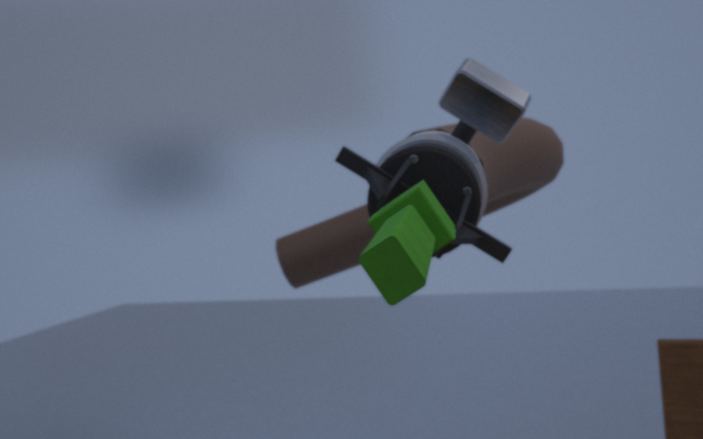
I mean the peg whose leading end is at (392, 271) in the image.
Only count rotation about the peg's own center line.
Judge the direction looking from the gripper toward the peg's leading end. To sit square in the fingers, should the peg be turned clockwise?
Yes
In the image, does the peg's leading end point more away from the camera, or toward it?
Toward
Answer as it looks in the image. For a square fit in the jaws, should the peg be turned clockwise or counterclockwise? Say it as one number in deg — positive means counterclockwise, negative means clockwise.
24
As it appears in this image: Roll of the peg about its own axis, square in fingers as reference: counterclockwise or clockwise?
Clockwise
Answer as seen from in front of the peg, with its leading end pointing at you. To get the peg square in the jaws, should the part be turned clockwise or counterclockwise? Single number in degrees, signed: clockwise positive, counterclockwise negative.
-24
